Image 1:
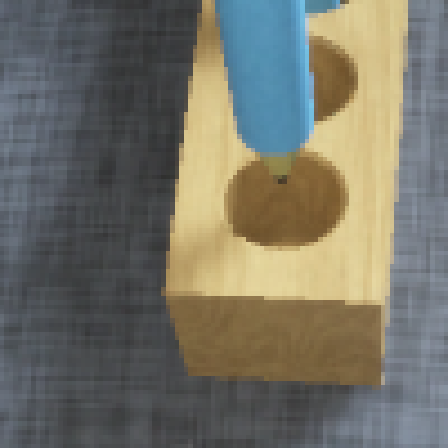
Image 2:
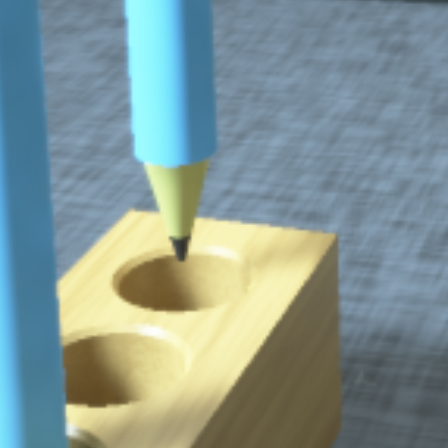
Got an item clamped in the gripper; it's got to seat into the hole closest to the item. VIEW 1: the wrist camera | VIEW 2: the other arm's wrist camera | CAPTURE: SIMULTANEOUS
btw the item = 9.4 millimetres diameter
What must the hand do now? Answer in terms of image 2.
It's lined up and straight, so slide it straight in.
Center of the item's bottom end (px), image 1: (281, 181)
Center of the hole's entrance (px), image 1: (283, 198)
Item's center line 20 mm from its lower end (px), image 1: (271, 96)
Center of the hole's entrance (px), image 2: (184, 276)
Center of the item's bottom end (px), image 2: (181, 259)
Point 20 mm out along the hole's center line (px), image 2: (177, 117)
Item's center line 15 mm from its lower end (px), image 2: (175, 138)
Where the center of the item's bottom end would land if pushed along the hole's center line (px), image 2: (182, 281)
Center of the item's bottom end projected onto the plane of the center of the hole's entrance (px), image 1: (282, 191)
